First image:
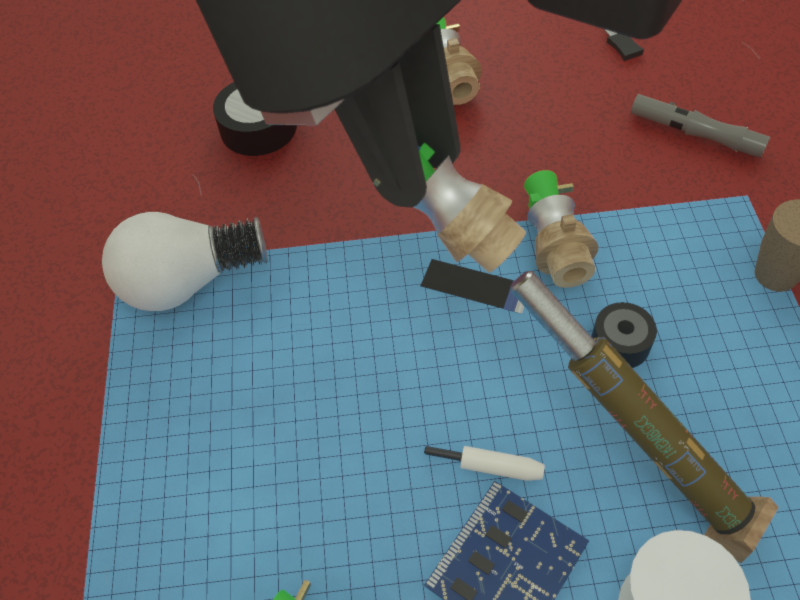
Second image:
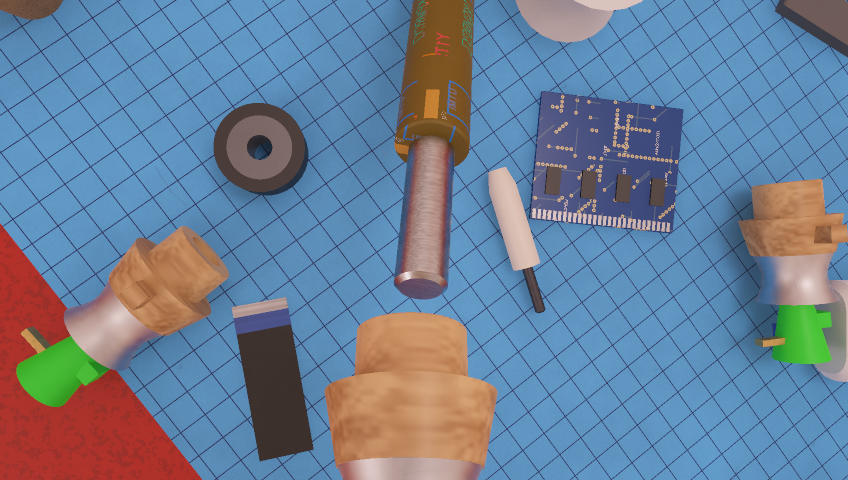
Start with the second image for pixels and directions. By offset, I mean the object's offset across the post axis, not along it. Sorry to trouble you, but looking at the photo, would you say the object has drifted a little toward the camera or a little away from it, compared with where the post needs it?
toward
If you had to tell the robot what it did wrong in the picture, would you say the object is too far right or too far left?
I'd say it's too far left.
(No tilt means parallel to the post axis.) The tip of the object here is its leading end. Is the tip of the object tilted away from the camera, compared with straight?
No
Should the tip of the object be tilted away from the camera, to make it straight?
Yes
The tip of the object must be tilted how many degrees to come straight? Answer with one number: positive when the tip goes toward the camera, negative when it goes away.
-4.6°
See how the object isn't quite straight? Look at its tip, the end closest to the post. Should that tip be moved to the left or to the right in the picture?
Right
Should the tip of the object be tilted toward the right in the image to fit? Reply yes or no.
yes
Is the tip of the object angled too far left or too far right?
Too far left
